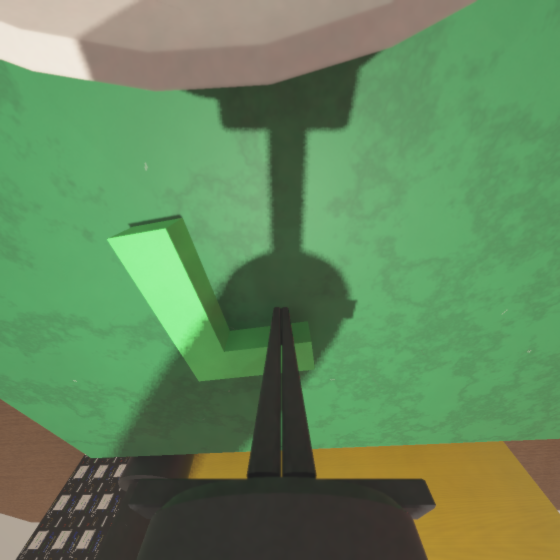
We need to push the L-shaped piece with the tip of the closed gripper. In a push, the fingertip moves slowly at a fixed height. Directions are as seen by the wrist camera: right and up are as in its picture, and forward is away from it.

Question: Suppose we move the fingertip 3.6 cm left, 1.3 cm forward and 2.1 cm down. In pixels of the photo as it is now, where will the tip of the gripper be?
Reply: (231, 342)

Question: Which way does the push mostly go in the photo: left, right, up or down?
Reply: left

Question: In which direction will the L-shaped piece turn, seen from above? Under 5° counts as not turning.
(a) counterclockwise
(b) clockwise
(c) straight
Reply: b
